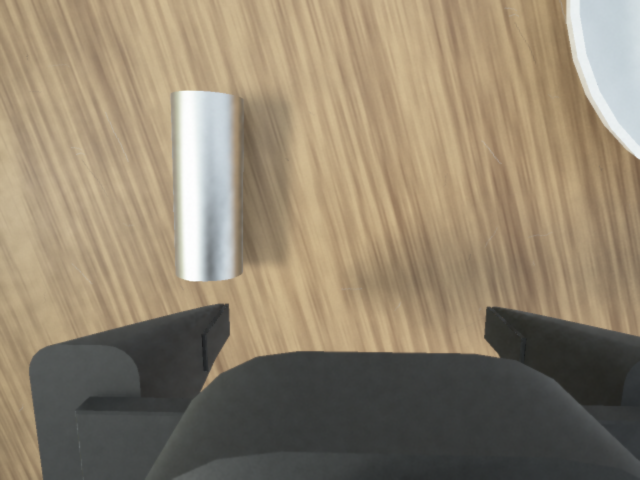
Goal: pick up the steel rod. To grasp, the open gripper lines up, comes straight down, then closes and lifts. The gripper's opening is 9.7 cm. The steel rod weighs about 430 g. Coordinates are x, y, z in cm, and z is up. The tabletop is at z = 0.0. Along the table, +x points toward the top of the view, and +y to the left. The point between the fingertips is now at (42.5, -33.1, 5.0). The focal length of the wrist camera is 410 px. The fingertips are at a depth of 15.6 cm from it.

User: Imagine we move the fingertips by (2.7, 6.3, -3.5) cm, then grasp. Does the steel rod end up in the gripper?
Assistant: Yes.

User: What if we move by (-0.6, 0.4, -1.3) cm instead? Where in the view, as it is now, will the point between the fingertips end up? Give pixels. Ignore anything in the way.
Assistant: (344, 322)

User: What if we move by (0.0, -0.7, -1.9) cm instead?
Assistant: (369, 304)

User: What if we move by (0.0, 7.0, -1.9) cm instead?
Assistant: (191, 302)

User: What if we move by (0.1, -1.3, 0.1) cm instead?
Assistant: (390, 318)
